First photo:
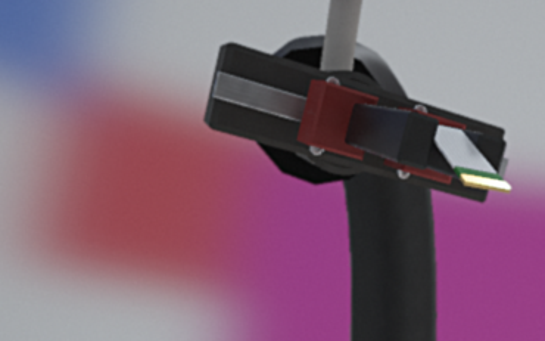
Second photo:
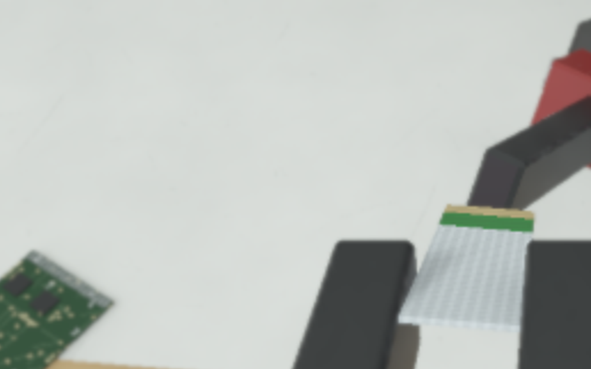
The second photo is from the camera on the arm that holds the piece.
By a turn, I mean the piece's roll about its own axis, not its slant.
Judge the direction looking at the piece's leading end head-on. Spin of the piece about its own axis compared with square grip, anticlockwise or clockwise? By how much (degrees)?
Anticlockwise, 5 degrees
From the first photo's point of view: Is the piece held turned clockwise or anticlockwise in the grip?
Anticlockwise
